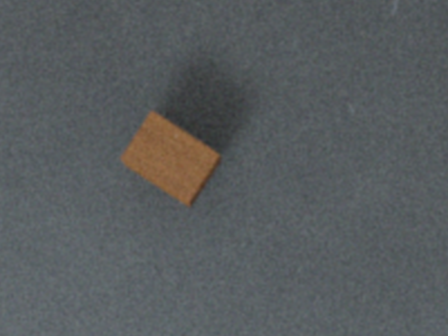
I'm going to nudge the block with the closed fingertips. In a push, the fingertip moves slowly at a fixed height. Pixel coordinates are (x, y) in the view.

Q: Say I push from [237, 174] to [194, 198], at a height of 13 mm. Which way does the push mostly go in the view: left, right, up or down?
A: left

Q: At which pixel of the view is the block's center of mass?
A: [171, 160]

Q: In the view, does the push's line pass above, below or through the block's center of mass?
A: Below it

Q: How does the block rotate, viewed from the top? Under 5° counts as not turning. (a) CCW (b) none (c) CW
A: c
